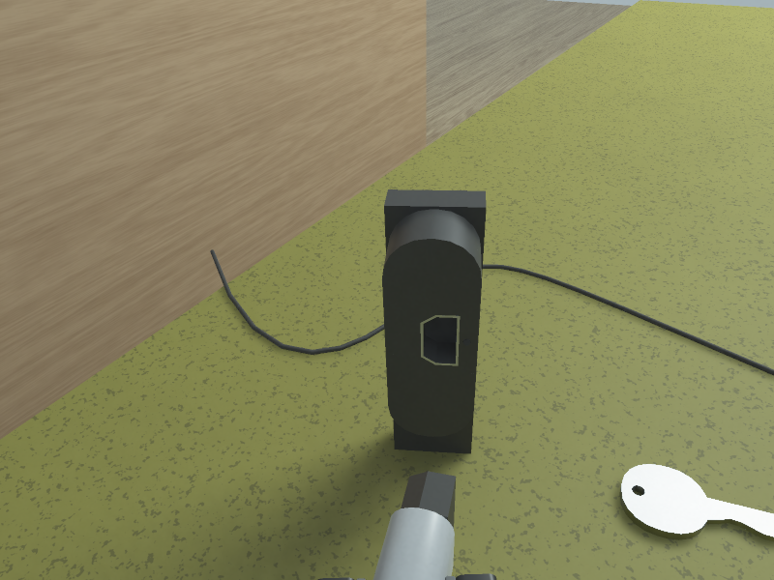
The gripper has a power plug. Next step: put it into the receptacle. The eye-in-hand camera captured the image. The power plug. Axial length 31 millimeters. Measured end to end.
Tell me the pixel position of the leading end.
[432, 498]

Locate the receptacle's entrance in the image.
[439, 340]

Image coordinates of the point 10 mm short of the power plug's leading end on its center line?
[421, 544]

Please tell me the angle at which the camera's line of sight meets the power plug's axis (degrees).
54 deg

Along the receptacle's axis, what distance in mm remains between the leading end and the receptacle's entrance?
57 mm

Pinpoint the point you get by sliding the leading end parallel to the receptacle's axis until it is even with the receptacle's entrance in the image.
[442, 319]

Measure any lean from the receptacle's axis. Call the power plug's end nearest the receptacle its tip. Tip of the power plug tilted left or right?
Right

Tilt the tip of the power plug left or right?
Left

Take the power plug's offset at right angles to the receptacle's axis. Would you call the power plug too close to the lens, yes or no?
Yes

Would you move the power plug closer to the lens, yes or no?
No

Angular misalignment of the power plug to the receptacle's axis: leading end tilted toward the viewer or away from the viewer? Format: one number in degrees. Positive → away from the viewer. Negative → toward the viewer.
0
